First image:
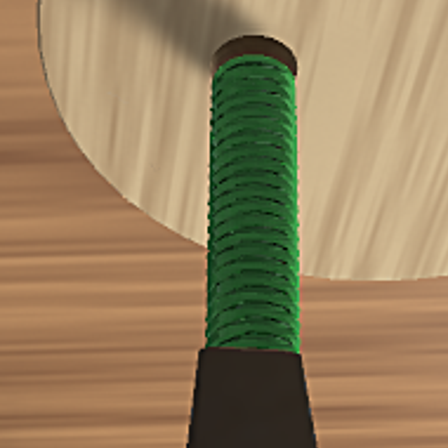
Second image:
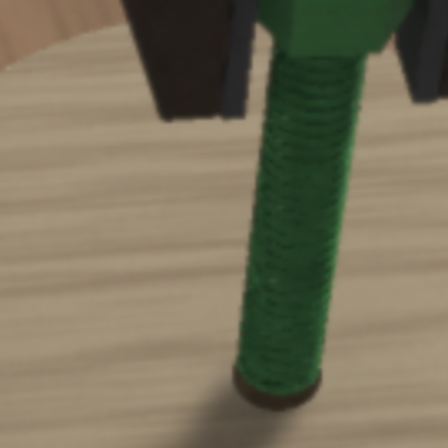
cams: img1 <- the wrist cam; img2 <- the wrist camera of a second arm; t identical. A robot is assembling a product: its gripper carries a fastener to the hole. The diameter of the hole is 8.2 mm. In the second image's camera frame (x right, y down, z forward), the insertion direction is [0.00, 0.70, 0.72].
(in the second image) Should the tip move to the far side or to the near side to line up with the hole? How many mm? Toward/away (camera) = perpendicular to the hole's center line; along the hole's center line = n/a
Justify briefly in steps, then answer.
The second image: tip at (278,362), hole at (276,374)
The first image: tip at (253,82), hole at (253,68)
Let g be the gap along the axis, d the offset away from the second image's camera, and s the offset to the right in the second image
s ≈ 0.1 mm
In the second image it looks 1.1 mm out along the axis: 0.61 g + 0.79 d = 1.1
In the first image it looks 0.0 mm across the axis (right is positive): 0.95 d - 0.32 s = 0.0
Solving: g = 1.8 mm, d = 0.0 mm
So: 0.0 mm

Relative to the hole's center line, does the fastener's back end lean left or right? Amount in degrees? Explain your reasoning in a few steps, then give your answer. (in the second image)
Tip at (278,362)
30 mm back along its center line: (307,139)
If it were straight, that would be at (289,140)
The difference has a component of 18.5 px right
At about 12.01 px/mm, that's 18.5 / 12.01 = 1.5 mm
Its back end leans asin(1.5 / 30) = 3° that way, so its tip points left
So: right, 3°

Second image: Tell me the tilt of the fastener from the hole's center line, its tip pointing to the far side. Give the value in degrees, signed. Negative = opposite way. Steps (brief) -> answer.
If it were straight, the fastener would be seen about 38° from end-on
It's seen about 38° from end-on
Its back end leans 38 - 38 = 0°
So: 0

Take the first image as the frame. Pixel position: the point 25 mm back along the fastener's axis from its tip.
(252,302)

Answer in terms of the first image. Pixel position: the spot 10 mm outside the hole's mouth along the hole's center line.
(254,145)

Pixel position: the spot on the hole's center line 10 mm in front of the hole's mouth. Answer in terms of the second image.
(280,305)

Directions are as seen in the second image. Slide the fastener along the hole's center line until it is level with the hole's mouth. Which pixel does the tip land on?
(277,374)

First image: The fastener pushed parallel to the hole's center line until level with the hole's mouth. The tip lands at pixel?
(253,69)

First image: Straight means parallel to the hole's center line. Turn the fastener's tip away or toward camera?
away

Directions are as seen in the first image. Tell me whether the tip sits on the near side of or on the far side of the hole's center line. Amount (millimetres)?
far side, 0.1 mm

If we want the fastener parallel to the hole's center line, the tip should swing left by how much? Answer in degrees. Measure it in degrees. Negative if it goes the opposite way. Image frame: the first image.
0
